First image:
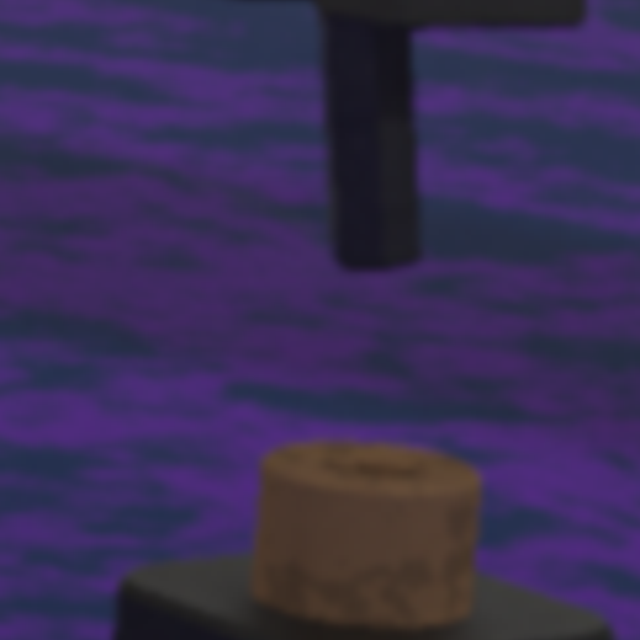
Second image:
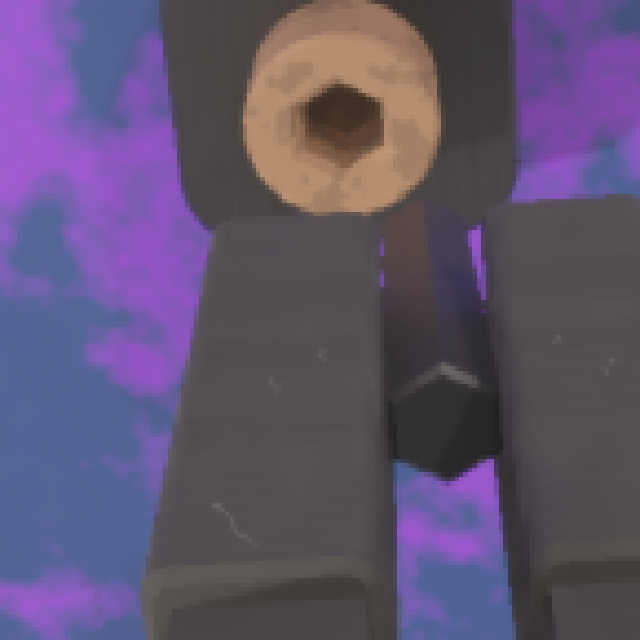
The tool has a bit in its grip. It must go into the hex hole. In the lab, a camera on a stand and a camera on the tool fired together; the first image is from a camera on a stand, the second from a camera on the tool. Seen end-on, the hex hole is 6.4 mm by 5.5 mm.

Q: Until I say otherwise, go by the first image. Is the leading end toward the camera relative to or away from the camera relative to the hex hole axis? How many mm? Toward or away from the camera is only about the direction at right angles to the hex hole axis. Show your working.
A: The first image: leading end at x=376, y=262, hex hole at x=371, y=463
The second image: leading end at x=424, y=241, hex hole at x=342, y=128
Let g be the gap along the axis, d the offset away from the first image's camera, and s the offset to the right in the first image
s ≈ -0.7 mm
In the first image it looks 12.1 mm out along the axis: 0.98 g + 0.2 d = 12.1
In the second image it looks 5.4 mm across the axis (right is positive): 0.82 d - 0.58 s = 5.4
Solving: g = 11.1 mm, d = 6.1 mm
So: 6.1 mm away

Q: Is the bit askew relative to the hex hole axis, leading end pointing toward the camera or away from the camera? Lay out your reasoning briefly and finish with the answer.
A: If it were straight, the bit would be seen about 81° from end-on
It's seen about 76° from end-on
Its rear end leans 81 - 76 = 5° toward the camera, so its leading end points away from the camera
So: away

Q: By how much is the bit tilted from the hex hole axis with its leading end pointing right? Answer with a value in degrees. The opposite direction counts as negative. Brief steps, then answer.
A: Leading end at x=376, y=262
10 mm back along its center line: x=368, y=101
If it were straight, that would be at x=388, y=99
The difference has a component of 19.8 px left
At about 16.43 px/mm, that's 19.8 / 16.43 = 1.2 mm
Its rear end leans asin(1.2 / 10) = 7° that way, so its leading end points right
So: 7
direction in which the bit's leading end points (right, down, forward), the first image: [0.06, 0.98, 0.18]
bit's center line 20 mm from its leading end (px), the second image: x=436, y=348
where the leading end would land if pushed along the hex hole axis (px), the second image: x=419, y=173
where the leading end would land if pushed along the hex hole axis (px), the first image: x=362, y=441

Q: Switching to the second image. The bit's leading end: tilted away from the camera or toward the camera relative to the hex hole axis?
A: away

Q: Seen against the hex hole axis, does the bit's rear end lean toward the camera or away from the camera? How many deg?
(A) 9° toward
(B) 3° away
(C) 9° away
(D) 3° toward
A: A
